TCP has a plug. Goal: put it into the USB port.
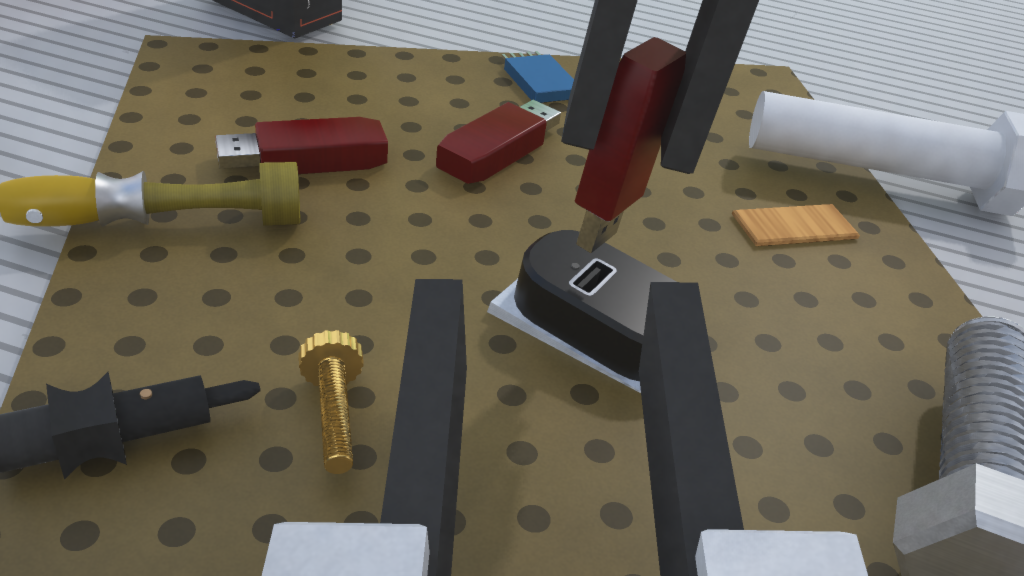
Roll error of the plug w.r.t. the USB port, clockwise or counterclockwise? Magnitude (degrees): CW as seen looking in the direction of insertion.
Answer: 3° clockwise

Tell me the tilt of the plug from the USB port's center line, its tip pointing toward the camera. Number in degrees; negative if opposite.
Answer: 0

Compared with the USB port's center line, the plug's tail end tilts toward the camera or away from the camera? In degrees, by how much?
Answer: 0°

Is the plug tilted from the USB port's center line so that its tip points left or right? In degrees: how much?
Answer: 1° left

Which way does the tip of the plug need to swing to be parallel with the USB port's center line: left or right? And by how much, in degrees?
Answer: 1° right

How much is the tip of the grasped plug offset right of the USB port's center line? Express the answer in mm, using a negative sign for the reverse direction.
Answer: -2.0

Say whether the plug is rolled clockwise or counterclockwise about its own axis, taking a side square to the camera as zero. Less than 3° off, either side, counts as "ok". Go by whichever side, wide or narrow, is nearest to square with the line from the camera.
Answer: Clockwise

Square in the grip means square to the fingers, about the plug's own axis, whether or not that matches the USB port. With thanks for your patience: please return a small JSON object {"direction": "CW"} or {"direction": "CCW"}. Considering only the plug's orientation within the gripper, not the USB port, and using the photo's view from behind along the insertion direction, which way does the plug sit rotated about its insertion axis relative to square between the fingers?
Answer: {"direction": "CW"}
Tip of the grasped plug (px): (596, 238)
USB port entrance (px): (593, 276)
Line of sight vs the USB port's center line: 51°
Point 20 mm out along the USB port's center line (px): (612, 213)
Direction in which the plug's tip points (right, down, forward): [-0.18, 0.73, 0.66]
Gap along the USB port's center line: 11.7 mm
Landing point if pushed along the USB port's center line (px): (585, 275)
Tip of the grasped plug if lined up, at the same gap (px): (604, 240)
